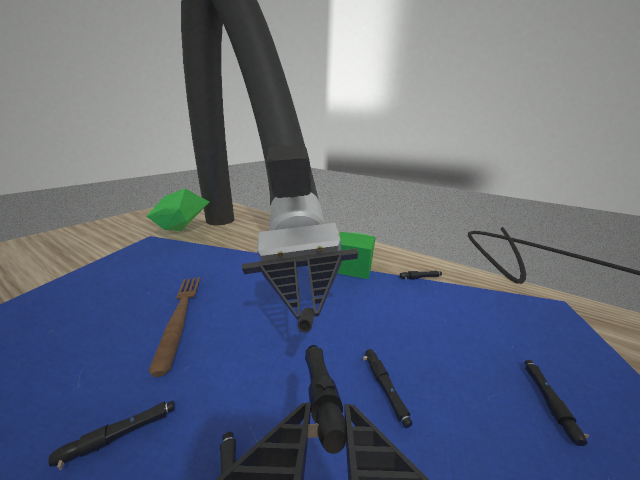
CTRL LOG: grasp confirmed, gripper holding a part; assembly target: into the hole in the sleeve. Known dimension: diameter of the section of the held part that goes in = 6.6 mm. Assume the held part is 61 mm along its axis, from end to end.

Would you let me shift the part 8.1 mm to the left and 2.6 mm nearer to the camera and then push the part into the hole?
No. Tilt the part's tail end 10° to the left and 5° further from the camera, pivoting on its tip. Then make that move, and slide it straight in.
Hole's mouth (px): (304, 325)
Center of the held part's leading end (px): (312, 350)
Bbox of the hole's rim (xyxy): [299, 320, 309, 330]
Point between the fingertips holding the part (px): (327, 409)
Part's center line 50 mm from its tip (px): (328, 414)
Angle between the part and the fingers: 11°
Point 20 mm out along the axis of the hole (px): (300, 338)
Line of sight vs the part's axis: 24°
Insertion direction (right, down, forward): [0.01, -0.01, 1.00]
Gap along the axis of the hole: 24.8 mm
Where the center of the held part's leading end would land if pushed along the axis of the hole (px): (315, 332)
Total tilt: 11°
